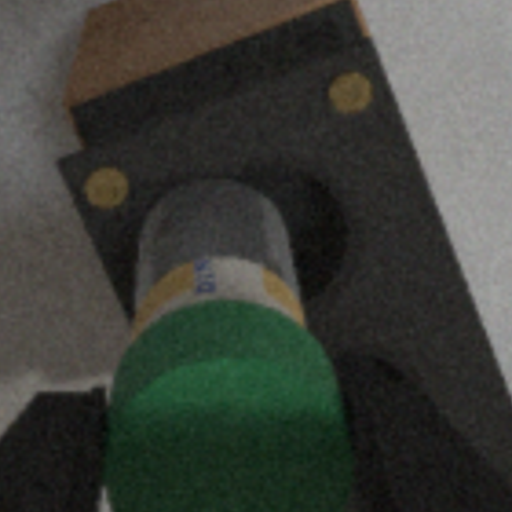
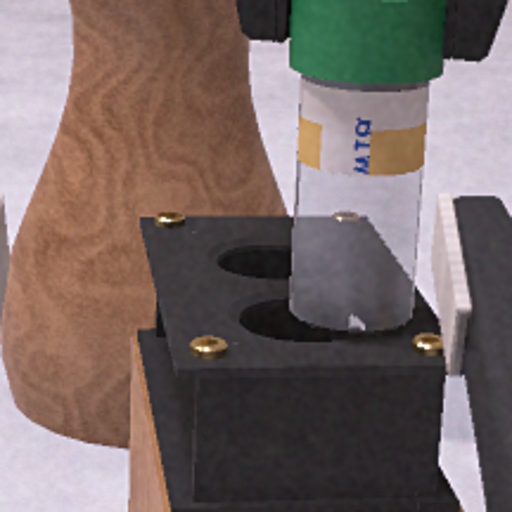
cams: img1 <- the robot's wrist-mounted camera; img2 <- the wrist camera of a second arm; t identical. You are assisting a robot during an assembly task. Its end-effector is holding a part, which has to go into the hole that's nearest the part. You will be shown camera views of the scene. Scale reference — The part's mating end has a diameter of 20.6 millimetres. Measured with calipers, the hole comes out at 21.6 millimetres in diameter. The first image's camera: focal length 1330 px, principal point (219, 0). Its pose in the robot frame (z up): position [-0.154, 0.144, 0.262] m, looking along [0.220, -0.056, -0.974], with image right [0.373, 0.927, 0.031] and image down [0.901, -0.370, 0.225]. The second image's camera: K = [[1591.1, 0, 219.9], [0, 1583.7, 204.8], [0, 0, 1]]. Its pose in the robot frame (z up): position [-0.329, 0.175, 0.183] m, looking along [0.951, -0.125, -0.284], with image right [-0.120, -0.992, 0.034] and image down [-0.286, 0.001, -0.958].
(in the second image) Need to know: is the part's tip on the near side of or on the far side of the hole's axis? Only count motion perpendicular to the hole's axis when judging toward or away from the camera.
Near side
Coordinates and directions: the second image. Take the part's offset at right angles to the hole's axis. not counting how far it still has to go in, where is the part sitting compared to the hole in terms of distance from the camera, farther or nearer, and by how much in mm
nearer, 1 mm
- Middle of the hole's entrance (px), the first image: (271, 241)
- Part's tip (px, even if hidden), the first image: (213, 245)
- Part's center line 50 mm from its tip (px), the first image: (226, 443)
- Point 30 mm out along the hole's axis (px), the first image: (289, 344)
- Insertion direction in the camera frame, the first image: [-0.03, -0.22, 0.97]
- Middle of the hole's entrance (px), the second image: (302, 314)
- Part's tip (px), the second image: (350, 314)
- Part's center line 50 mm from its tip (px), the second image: (368, 19)
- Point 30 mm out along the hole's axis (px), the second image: (311, 143)
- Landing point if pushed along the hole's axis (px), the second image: (350, 320)
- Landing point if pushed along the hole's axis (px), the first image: (213, 242)
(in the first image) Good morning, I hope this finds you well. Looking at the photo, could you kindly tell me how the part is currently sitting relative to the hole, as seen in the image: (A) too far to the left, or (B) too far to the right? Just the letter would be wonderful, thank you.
A
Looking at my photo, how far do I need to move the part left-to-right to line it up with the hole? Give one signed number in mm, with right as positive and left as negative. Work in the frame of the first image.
+8 mm
